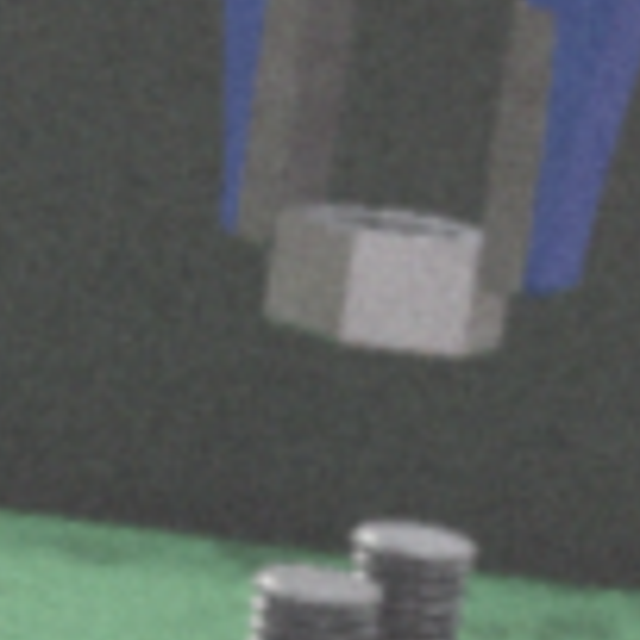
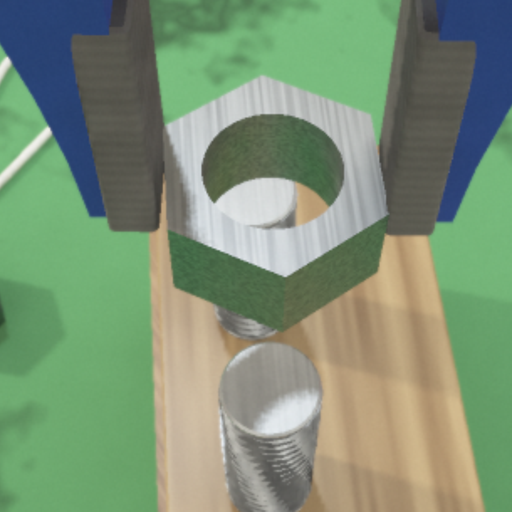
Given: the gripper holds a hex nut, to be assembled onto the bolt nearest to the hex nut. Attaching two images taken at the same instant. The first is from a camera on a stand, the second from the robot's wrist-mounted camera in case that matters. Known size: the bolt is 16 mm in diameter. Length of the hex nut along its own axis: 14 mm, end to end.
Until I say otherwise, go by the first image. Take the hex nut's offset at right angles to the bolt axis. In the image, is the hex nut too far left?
No
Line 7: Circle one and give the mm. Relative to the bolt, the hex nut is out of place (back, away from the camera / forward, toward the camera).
Back, away from the camera, 7.3 mm
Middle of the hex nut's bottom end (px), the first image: (381, 331)
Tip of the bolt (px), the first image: (319, 581)
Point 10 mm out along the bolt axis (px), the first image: (330, 503)
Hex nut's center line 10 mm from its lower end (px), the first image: (393, 254)
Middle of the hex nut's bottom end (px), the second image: (271, 231)
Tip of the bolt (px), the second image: (270, 387)
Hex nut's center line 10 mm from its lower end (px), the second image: (272, 186)
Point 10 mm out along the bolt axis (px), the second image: (271, 358)
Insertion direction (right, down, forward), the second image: [-0.02, 0.57, 0.82]
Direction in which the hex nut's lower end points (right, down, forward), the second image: [-0.03, 0.57, 0.82]
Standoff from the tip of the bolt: 31.2 mm
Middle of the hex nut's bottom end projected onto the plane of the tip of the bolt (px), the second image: (269, 339)
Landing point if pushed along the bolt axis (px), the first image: (346, 572)
